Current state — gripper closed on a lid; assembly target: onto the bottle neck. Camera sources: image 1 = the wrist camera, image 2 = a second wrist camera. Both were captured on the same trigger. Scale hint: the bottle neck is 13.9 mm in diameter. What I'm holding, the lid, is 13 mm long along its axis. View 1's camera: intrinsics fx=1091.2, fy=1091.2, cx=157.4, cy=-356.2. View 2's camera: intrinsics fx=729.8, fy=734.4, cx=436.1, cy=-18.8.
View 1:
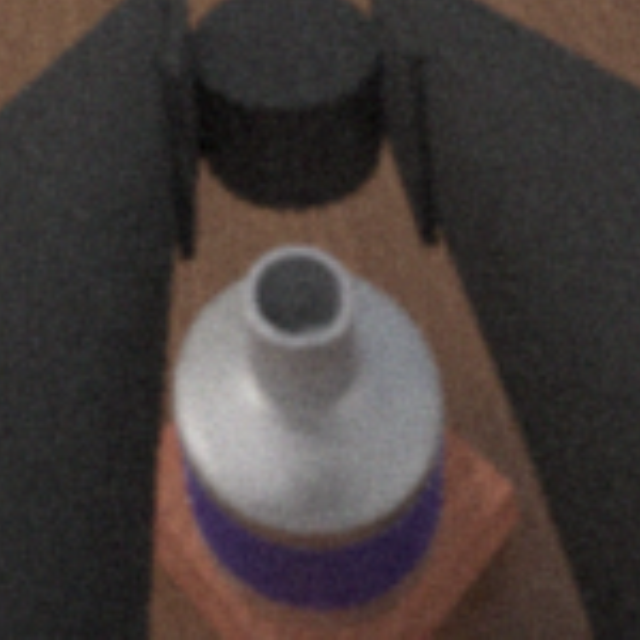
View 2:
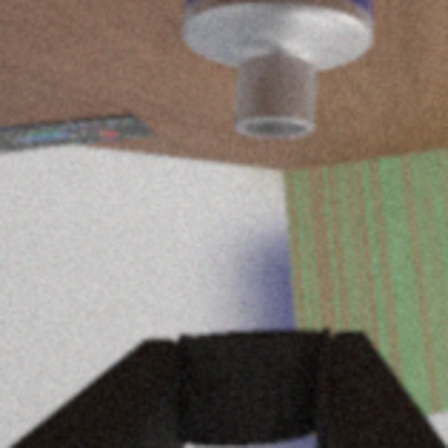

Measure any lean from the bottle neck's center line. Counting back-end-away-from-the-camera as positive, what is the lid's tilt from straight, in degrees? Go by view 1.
3 degrees

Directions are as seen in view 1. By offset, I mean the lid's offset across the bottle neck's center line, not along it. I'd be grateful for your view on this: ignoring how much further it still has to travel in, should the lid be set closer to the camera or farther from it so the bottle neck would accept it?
farther

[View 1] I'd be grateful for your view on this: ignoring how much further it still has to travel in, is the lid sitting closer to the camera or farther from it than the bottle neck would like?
closer
